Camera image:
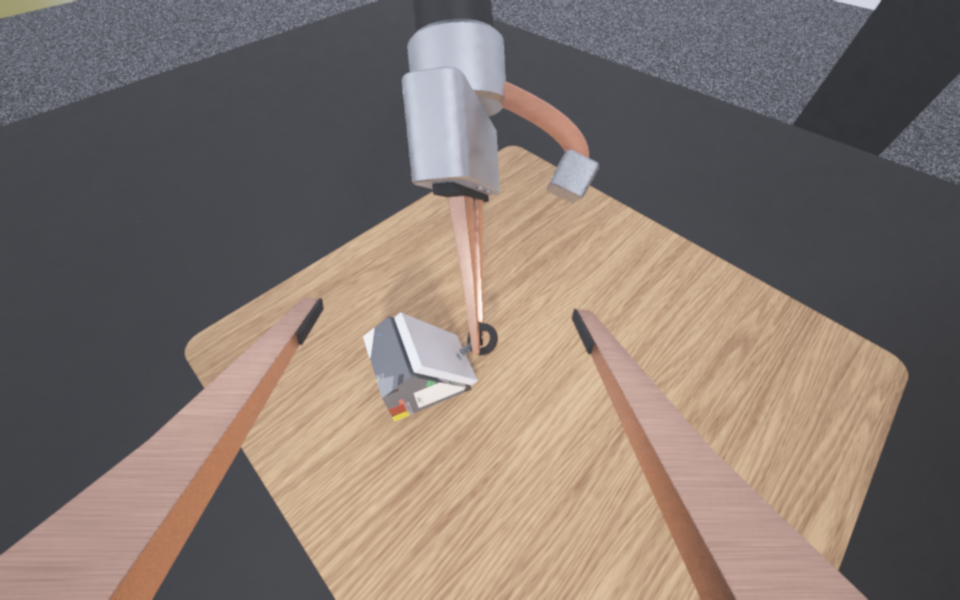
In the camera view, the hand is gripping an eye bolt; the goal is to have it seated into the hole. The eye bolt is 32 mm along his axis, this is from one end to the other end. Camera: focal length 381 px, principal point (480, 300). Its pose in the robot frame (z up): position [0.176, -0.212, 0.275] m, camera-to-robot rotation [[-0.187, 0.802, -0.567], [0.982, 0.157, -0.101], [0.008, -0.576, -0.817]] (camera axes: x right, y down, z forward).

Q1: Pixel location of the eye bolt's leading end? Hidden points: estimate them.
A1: (461, 353)
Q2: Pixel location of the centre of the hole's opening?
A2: (459, 356)
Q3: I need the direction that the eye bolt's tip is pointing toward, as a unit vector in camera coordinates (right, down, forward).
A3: [-0.81, 0.55, 0.19]
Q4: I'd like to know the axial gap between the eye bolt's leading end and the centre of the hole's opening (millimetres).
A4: 3
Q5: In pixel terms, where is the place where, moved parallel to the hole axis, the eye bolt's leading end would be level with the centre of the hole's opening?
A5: (458, 355)
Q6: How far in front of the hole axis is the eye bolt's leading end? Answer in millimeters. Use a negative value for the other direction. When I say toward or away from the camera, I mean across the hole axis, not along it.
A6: 0
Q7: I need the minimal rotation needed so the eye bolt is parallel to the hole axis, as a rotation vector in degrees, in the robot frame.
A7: [5, 3, 0]
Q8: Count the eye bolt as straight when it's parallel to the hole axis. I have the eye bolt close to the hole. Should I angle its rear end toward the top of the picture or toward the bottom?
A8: Top
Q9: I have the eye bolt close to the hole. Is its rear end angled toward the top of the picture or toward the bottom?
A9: Bottom
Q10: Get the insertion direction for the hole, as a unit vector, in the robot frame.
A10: [0.47, -0.69, -0.56]
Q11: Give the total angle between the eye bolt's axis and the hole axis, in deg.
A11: 5
